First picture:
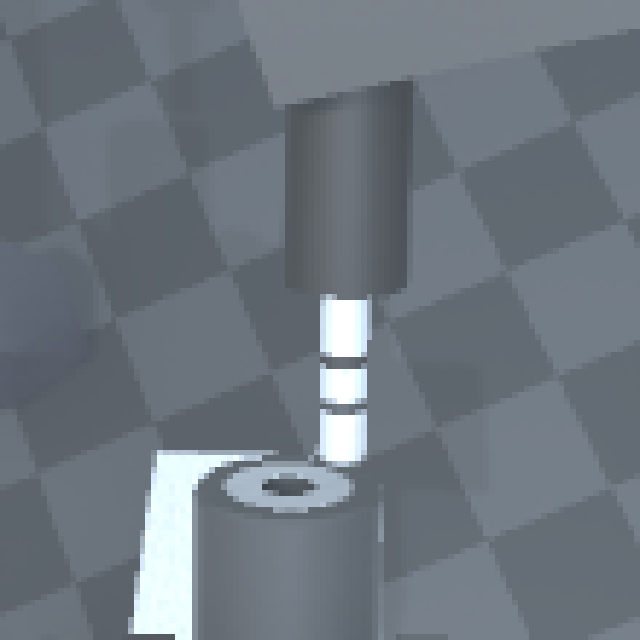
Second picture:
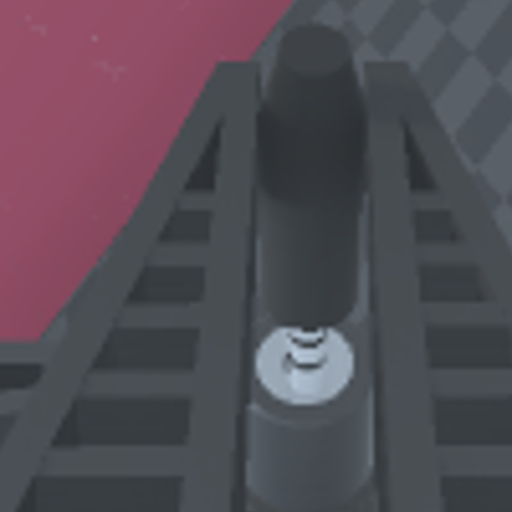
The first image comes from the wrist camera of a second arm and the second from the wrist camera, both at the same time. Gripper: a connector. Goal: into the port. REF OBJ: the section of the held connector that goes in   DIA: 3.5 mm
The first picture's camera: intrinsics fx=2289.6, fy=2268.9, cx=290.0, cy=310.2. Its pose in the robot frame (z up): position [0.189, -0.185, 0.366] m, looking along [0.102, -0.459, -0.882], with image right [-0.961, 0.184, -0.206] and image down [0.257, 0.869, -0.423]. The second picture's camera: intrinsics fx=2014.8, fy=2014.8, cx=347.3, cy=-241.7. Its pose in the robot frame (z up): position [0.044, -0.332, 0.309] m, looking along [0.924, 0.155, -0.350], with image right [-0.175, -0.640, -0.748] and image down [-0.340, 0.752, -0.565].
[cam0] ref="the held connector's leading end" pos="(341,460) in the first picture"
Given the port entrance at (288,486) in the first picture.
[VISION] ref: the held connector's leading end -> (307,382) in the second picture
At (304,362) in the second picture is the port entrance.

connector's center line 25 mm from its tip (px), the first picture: (349,136)
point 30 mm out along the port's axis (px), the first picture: (293,98)
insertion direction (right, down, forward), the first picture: [-0.01, 0.96, 0.28]
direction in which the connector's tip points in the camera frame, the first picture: [-0.02, 0.96, 0.27]
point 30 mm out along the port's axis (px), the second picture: (304,158)
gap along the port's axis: 2.3 mm
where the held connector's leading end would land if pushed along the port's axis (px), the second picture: (307,396)
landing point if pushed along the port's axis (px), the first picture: (341,489)
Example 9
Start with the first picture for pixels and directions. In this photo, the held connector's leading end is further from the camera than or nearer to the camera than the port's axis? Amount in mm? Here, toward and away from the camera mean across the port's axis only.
nearer, 0.4 mm
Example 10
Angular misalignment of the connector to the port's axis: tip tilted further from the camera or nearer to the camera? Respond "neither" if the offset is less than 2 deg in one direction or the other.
neither
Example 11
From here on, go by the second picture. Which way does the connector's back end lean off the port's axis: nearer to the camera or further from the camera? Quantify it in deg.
0.0 deg
